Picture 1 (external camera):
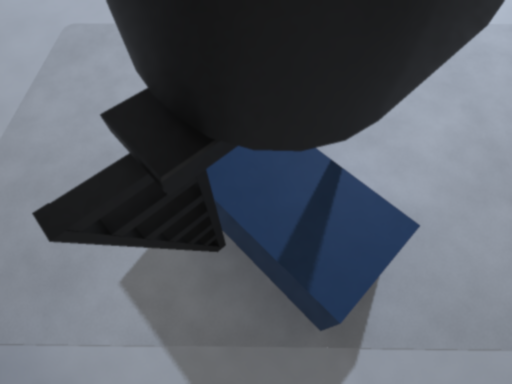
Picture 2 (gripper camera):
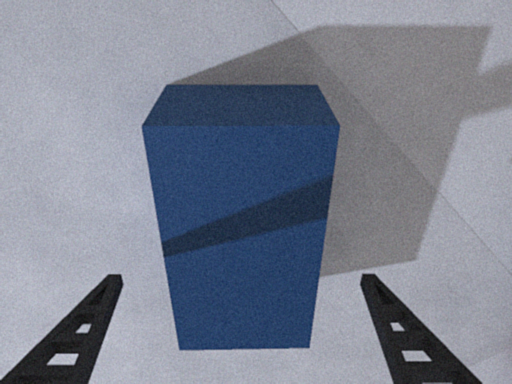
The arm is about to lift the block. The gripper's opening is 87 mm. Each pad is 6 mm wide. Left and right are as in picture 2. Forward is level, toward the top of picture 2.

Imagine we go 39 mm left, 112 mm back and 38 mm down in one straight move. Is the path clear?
No
